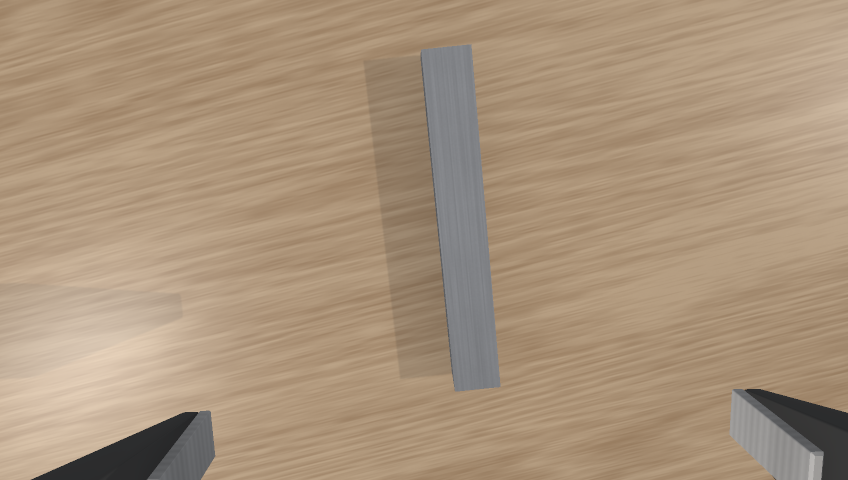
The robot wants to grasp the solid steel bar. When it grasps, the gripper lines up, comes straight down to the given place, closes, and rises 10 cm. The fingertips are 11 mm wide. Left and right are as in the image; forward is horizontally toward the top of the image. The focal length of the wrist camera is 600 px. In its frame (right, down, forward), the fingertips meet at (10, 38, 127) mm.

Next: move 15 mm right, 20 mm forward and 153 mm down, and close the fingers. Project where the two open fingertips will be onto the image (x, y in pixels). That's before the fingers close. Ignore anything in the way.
(354, 227) and (593, 218)

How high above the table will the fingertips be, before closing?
18 mm

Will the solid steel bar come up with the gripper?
Yes.

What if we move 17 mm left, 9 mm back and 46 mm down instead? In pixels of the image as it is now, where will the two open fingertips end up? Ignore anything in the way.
(209, 383) and (586, 368)

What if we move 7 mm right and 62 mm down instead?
(303, 335) and (650, 321)

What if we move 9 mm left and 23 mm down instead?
(209, 387) and (647, 369)

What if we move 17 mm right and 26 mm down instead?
(314, 381) and (741, 364)
